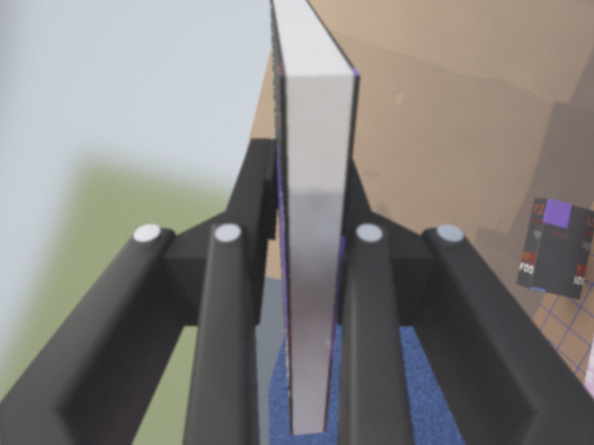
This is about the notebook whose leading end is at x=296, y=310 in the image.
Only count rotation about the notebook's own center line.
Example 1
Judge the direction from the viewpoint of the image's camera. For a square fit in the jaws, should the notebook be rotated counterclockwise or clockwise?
Clockwise
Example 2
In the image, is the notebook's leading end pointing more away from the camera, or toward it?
Away
